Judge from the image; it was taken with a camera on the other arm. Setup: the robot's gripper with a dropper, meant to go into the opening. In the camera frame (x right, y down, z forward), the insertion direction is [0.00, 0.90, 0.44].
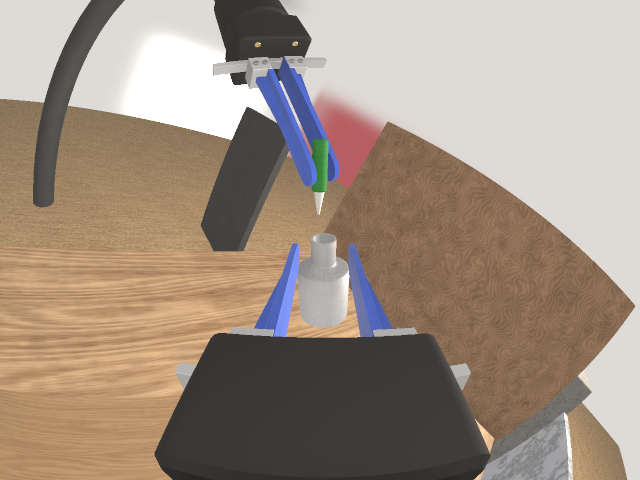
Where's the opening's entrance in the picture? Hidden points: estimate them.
[323, 238]

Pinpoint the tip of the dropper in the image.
[318, 214]

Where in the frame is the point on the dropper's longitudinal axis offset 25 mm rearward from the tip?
[319, 181]

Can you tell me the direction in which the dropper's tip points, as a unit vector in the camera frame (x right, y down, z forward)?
[-0.03, 0.95, 0.33]

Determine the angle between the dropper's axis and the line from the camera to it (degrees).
76

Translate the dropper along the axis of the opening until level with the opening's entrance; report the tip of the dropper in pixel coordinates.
[318, 229]

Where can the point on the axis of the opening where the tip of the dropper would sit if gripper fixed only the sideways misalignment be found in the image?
[323, 222]

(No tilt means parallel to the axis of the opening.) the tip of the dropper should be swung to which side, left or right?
right

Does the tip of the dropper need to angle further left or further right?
Further right

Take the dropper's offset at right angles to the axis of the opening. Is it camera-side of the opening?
No.

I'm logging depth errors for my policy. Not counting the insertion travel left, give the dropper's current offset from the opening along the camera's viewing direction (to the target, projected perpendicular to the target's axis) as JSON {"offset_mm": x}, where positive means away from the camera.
{"offset_mm": 15.6}

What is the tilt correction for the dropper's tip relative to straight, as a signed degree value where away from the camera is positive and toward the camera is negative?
+7°

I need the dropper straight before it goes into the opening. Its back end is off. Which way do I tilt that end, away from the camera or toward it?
Toward the camera.

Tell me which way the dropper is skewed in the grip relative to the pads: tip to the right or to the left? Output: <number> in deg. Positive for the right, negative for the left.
-10

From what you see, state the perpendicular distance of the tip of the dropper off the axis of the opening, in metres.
0.0160
